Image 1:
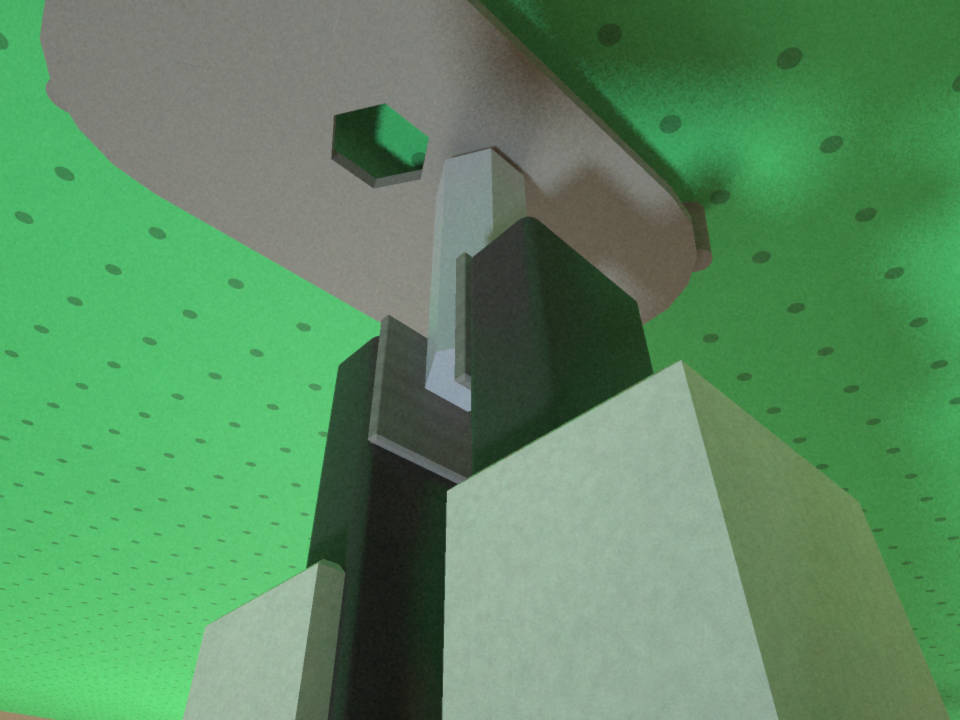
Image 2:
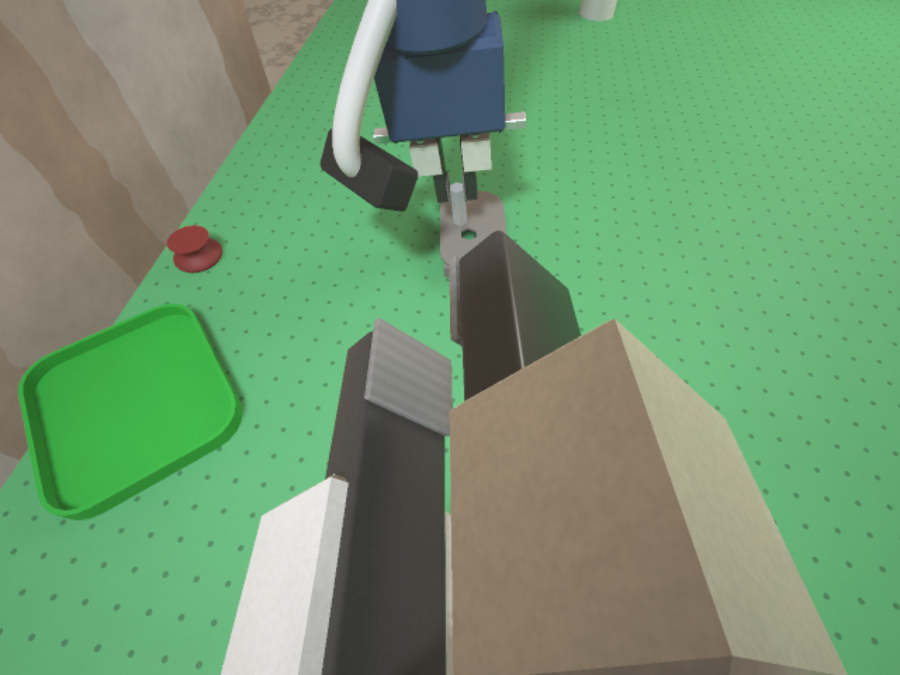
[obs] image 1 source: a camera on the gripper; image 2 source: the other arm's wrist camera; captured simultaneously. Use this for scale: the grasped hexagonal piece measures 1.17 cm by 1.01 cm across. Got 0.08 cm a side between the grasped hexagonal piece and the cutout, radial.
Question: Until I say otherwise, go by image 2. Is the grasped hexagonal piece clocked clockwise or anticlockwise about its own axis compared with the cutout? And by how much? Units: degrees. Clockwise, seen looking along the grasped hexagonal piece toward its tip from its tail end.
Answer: 1° clockwise
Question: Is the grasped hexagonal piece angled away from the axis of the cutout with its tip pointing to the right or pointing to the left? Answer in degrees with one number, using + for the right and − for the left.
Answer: 6
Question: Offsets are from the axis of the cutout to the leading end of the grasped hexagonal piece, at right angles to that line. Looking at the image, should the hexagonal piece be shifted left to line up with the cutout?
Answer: No
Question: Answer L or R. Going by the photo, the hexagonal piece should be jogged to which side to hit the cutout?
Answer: R
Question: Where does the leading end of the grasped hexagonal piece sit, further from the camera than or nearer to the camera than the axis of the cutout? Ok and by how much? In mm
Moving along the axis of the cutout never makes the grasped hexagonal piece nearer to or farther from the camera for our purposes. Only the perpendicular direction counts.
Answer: 11.5 mm further
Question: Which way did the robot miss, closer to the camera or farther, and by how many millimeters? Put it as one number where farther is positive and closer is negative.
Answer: +11.5 mm
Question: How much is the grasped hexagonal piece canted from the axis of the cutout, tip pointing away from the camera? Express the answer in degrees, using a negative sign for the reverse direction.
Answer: 0
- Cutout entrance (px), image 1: (379, 148)
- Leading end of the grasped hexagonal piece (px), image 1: (479, 186)
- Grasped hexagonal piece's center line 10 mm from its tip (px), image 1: (479, 238)
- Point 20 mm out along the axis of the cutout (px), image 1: (350, 265)
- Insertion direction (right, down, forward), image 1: [0.07, -0.82, 0.57]
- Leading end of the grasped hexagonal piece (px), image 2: (460, 221)
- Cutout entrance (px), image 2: (468, 233)
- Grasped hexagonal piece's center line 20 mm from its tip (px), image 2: (458, 200)
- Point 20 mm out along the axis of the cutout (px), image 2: (469, 213)
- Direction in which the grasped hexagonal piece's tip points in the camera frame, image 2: [0.10, 0.56, 0.82]
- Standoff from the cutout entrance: 2.2 mm
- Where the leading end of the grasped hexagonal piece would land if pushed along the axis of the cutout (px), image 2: (460, 223)
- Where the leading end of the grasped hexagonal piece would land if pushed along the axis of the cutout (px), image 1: (480, 175)
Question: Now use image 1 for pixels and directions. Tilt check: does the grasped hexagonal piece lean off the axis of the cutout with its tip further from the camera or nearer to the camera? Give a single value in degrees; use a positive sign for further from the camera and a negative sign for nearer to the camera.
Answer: 5
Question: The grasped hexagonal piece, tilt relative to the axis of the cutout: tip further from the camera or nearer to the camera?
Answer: Further
